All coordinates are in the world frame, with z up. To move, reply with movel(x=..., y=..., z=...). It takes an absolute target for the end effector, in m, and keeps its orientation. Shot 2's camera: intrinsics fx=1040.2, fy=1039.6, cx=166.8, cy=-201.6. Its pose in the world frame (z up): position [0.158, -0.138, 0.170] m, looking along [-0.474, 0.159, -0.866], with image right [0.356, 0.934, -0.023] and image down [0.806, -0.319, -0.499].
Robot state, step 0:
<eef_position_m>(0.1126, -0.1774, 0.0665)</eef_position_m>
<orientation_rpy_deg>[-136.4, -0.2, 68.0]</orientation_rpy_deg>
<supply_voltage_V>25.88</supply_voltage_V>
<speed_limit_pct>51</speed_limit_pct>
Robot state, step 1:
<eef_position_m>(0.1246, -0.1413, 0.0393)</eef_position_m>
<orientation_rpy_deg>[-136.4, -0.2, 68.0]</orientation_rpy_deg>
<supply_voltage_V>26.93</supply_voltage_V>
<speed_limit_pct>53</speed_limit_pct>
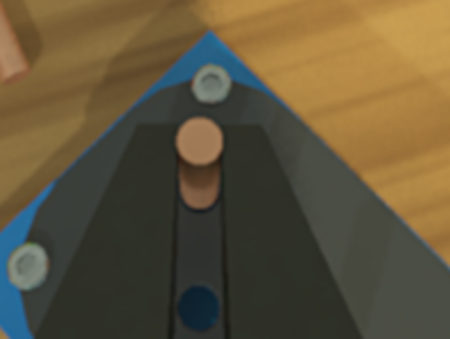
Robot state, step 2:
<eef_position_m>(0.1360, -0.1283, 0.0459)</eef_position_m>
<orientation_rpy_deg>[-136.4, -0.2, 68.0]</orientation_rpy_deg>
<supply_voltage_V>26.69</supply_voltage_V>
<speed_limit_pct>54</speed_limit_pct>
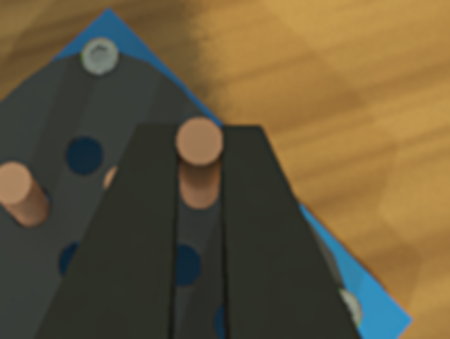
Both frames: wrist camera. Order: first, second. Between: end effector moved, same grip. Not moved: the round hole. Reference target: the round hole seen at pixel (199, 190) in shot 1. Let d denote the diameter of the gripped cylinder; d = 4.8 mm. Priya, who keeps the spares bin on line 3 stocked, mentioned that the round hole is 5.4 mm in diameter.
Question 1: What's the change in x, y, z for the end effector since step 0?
(0.0234, 0.0491, -0.0206)
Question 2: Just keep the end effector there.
movel(x=0.1360, y=-0.1283, z=0.0459)
